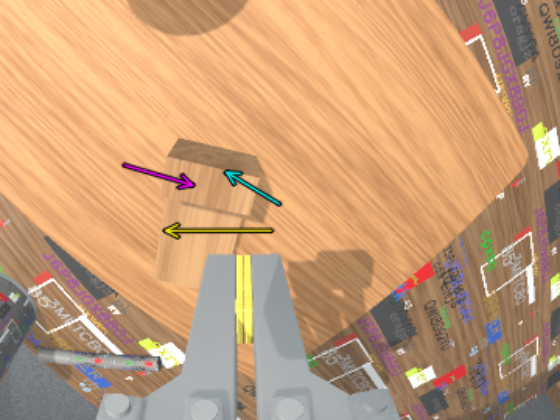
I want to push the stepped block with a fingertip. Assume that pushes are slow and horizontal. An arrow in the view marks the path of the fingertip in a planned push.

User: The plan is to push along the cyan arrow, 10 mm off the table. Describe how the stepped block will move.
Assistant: It slides, and turns counterclockwise by about 30° (seen from above).
